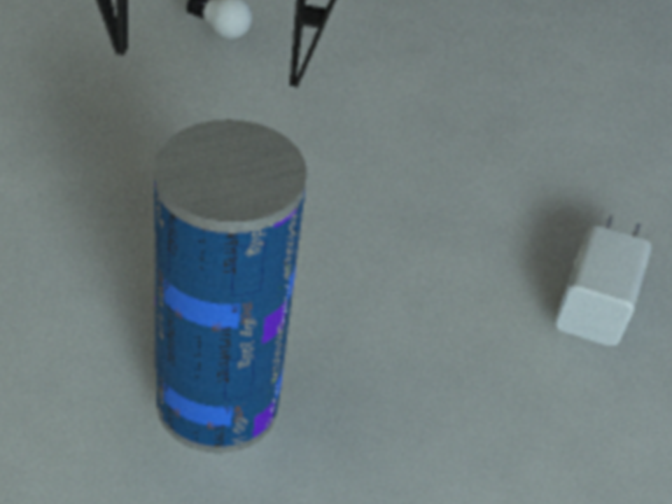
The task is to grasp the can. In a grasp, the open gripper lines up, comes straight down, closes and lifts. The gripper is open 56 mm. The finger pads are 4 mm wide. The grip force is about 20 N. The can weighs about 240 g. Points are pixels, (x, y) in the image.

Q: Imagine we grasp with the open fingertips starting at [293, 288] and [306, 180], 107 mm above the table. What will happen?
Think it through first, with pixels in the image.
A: Way in: clear.
The fingers overlap it by 27 mm from their tips.
They meet a corner or a slope.
That's too steep for friction to hold.
Answer: It slips out as the fingers close.
